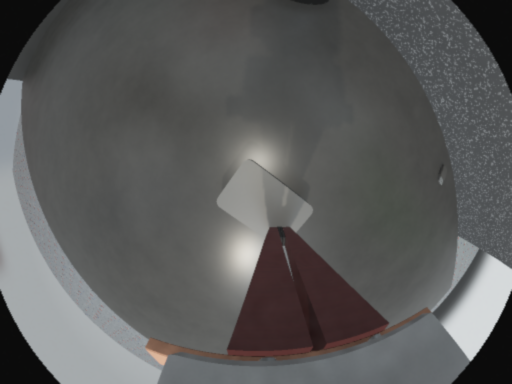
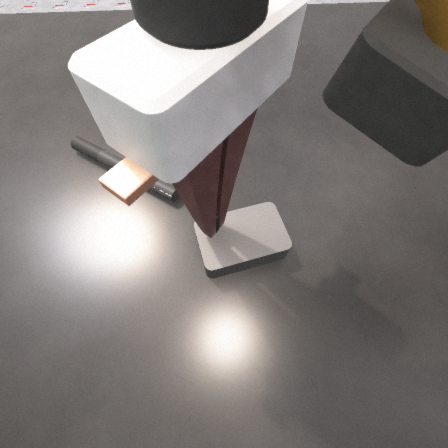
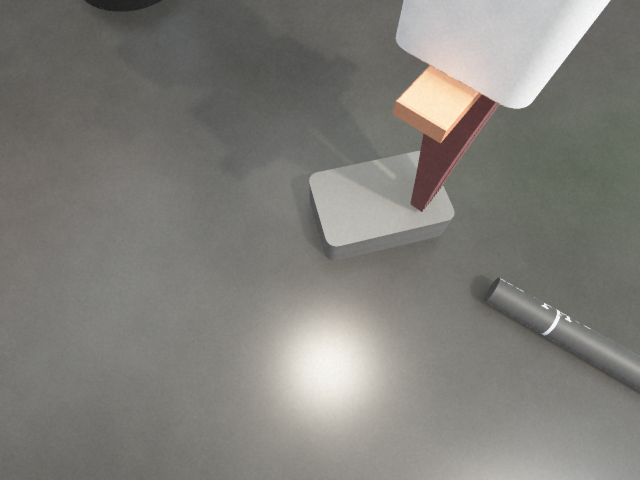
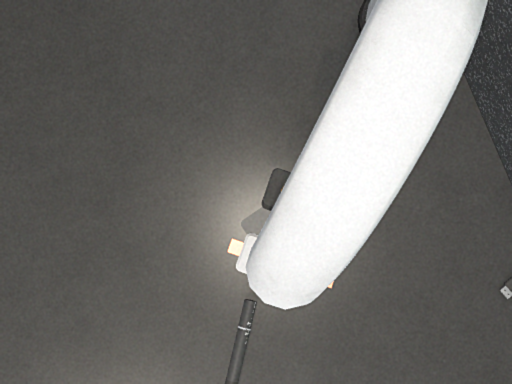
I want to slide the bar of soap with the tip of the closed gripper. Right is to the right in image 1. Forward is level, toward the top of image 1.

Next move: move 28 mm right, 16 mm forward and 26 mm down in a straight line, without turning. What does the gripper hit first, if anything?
The bar of soap
